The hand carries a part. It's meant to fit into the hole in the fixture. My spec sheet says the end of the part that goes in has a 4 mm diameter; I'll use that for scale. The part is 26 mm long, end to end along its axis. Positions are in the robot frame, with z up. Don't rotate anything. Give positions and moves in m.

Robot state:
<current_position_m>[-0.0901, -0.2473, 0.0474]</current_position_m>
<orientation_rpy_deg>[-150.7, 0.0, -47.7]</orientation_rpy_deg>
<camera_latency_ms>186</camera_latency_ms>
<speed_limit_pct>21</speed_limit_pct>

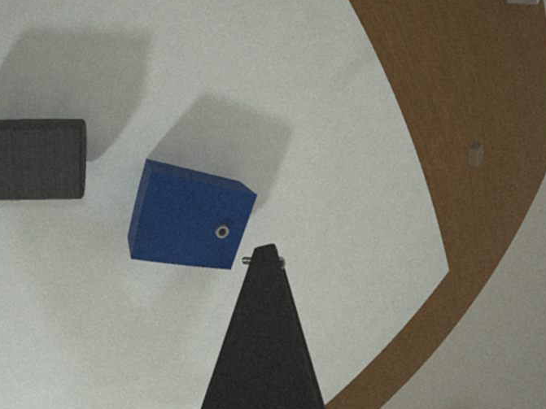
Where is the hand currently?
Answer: [-0.0901, -0.2473, 0.0474]
